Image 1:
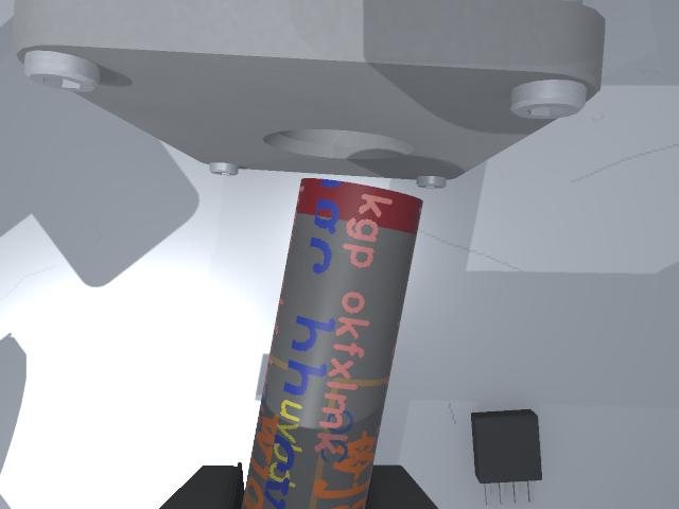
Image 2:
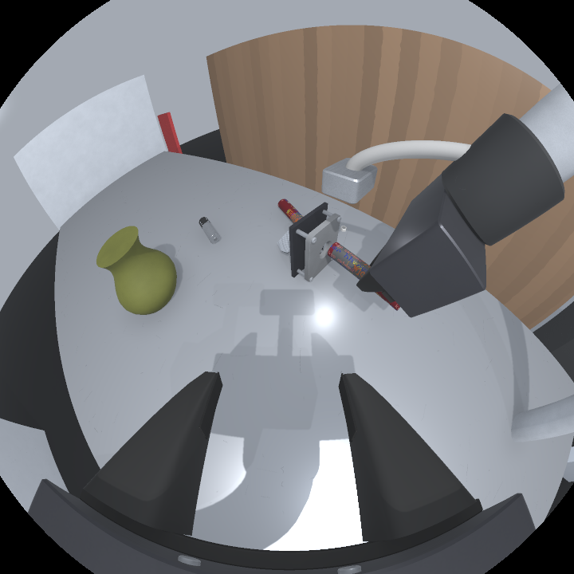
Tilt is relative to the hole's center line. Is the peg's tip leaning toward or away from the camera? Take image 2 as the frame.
It's leaning away from the camera.
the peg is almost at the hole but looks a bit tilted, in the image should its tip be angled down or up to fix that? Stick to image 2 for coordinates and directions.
its tip should be angled down.
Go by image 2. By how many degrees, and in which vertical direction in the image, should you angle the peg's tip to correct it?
5° down
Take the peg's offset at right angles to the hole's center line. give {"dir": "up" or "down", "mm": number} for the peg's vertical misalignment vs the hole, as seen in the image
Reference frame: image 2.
{"dir": "up", "mm": 5.5}
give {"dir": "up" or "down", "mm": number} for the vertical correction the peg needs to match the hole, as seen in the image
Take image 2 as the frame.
{"dir": "down", "mm": 5.5}
